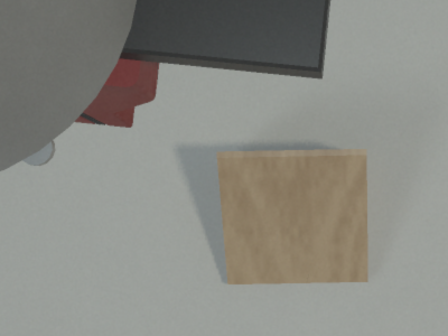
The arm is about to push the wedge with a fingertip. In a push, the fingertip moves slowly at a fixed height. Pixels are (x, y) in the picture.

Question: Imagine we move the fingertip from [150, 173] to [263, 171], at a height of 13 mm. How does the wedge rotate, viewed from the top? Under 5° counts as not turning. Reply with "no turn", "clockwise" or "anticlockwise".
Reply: clockwise

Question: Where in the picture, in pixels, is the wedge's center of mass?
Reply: [295, 202]

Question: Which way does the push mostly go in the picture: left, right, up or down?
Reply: right
